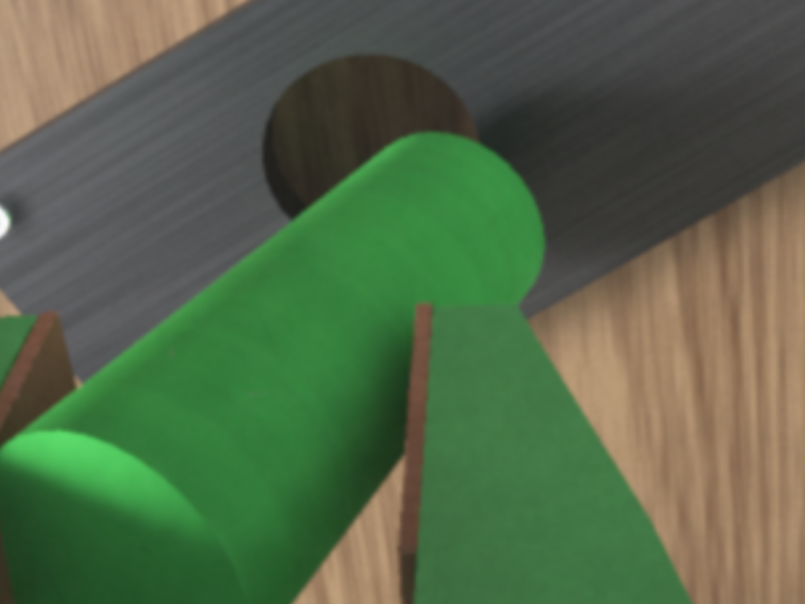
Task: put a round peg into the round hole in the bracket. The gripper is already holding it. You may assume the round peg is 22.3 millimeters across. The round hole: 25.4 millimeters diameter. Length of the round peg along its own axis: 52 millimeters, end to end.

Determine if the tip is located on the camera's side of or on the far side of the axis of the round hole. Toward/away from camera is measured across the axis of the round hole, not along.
far side
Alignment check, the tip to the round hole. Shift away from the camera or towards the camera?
towards
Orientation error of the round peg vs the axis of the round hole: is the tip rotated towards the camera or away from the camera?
towards
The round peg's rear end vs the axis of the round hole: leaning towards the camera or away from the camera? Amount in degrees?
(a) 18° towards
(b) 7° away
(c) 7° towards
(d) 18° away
b
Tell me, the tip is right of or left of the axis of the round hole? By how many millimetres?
10 mm right
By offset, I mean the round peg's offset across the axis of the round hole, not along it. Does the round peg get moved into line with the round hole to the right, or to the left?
left
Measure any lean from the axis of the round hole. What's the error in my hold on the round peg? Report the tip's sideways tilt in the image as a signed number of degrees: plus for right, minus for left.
24°
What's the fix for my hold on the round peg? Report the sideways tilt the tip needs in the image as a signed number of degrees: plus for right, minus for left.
-24°
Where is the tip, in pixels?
(450,226)
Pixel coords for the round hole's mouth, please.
(371,156)
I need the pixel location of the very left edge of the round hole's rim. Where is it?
(262,141)
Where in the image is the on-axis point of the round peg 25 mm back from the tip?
(327,350)
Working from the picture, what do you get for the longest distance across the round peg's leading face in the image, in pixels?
201
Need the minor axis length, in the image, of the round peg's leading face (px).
160
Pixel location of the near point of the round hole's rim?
(386,55)
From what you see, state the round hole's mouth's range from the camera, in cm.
13.0 cm
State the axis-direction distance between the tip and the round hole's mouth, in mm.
10
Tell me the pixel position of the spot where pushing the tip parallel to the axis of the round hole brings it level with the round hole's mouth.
(452,189)
